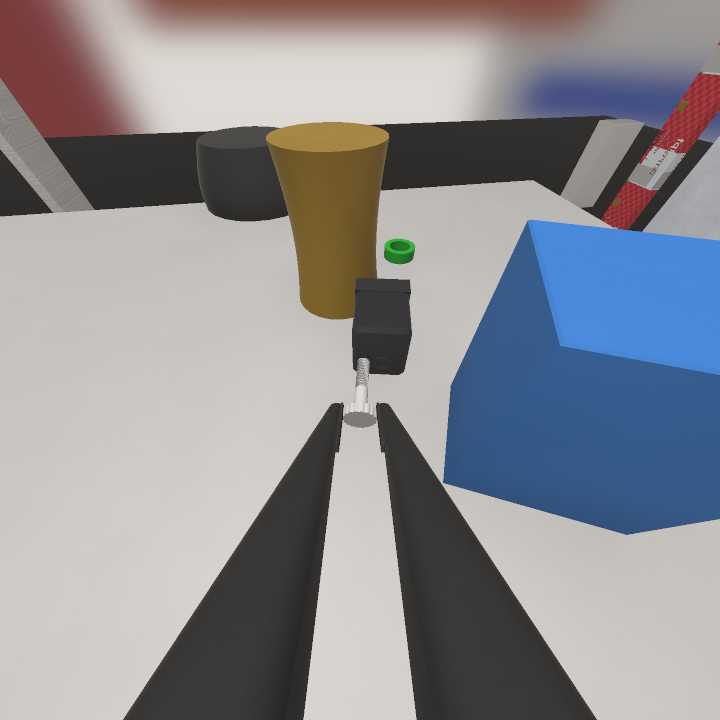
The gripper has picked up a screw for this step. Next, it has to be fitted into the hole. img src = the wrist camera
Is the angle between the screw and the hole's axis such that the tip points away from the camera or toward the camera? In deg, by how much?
0°

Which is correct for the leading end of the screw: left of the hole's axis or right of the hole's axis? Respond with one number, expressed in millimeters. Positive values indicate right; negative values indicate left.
-8.9

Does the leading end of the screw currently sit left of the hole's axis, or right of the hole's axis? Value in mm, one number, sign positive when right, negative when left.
-8.9

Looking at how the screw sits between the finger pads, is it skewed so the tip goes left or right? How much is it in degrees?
4° right

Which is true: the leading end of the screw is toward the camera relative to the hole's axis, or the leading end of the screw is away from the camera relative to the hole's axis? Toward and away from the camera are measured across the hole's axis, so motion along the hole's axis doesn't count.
Toward
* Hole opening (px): (381, 364)
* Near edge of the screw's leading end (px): (363, 357)
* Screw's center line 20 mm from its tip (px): (361, 396)
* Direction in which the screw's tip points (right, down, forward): [0.06, -0.77, 0.64]
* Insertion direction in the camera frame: [0.06, -0.77, 0.63]
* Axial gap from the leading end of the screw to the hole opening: 1.1 mm
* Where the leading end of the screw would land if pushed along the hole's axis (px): (363, 359)
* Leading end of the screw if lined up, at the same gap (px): (381, 366)
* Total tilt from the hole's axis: 0°
